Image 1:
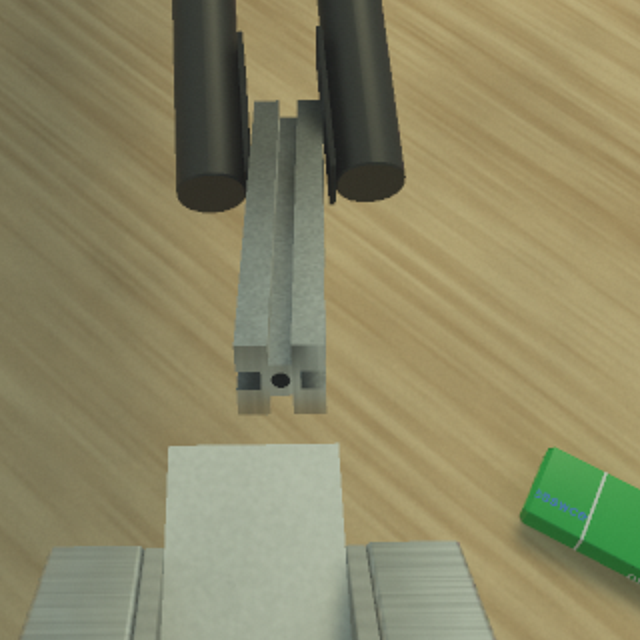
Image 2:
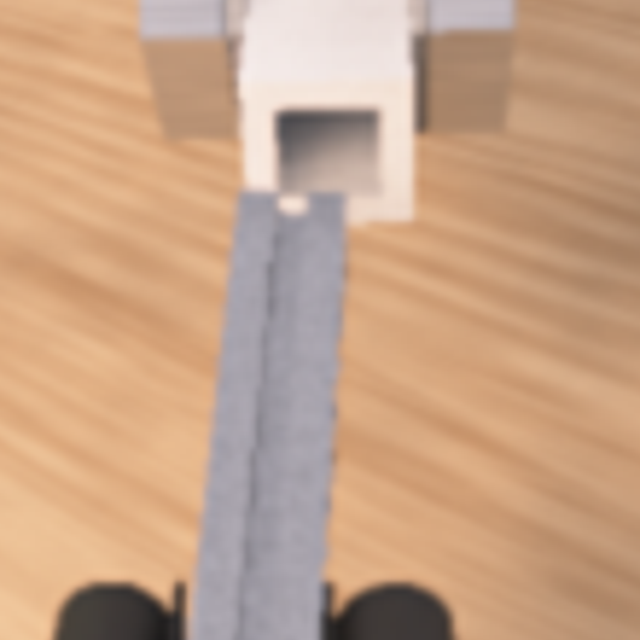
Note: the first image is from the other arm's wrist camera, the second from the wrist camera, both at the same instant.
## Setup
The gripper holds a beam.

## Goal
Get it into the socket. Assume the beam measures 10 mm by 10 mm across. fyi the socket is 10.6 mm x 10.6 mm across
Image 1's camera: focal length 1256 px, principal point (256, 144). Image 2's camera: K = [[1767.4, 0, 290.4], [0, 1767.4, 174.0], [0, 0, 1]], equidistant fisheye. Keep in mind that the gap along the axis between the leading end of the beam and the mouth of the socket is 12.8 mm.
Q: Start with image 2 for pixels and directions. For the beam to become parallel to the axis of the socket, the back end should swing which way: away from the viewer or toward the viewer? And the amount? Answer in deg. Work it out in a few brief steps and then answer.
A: If it were straight, the beam would be seen about 35° from end-on
It's seen about 51° from end-on
Its back end leans 51 - 35 = 16° away from the viewer, so its tip points toward the viewer
=> 16° toward
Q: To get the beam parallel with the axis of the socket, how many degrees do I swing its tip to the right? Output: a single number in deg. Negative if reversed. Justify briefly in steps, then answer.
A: Tip at (293, 226)
30 mm back along its center line: (269, 503)
If it were straight, that would be at (283, 440)
The difference has a component of 11.8 px to the left
At about 12.29 px/mm, that's 11.8 / 12.29 = 1.0 mm
Its back end leans asin(1.0 / 30) = 2° that way, so its tip points to the right
=> -2
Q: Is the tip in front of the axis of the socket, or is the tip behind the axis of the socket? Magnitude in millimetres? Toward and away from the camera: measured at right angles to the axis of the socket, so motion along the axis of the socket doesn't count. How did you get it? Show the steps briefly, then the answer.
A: Image 2: tip at (293, 226), socket at (328, 153)
Image 1: tip at (280, 380), socket at (254, 486)
Let g be the gap along the axis, d the offset away from image 2's camera, and s the offset to the right in image 2
s ≈ -3.1 mm
In image 2 it looks 6.9 mm out along the axis: 0.53 g + 0.85 d + 0.01 s = 6.9
In image 1 it looks 11.3 mm out along the axis: 0.88 g - 0.48 d - 0.03 s = 11.3
Solving: g = 12.8 mm, d = 0.2 mm
=> 0.2 mm behind
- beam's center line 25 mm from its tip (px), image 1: (285, 249)
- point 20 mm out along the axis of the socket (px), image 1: (252, 328)
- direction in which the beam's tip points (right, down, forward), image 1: [-0.04, 0.51, -0.86]
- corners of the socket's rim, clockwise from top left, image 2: (272, 109), (380, 106), (382, 196), (278, 199)
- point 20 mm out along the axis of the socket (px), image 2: (326, 272)
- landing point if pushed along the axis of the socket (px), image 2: (297, 153)
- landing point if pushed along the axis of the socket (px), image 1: (284, 485)
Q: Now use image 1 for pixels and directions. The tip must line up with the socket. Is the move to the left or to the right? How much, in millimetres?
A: 3.1 mm left
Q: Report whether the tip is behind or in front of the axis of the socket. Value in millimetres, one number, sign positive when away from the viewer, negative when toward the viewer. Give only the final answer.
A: -0.1
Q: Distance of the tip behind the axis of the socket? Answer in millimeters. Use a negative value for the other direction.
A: -0.1
